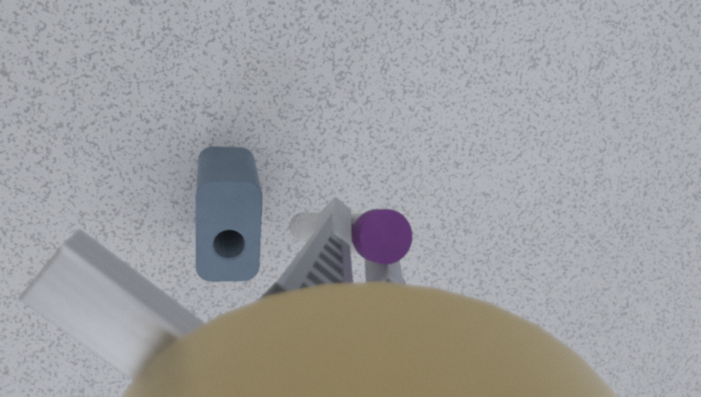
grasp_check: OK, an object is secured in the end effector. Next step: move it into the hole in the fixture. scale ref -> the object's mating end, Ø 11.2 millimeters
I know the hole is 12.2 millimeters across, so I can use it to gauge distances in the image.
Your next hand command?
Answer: Swing the object's tail end 8.0 deg left and 20.3 deg farther from the camera, pivoting on its leading end. Move the object 29.1 mm left and 2.3 mm farther from the camera. Then push it straight in.

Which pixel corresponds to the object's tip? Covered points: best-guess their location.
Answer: (303, 226)

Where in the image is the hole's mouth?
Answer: (229, 244)

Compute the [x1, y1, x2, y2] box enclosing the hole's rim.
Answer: [213, 230, 245, 259]

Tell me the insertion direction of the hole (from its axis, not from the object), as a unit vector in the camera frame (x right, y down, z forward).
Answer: [-0.20, -0.35, 0.92]

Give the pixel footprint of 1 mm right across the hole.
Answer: 2.6

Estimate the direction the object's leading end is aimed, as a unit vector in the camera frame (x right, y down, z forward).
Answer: [-0.28, 0.02, 0.96]

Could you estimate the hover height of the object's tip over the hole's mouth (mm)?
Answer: 2.0

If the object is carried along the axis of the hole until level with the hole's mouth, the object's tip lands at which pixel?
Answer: (302, 224)
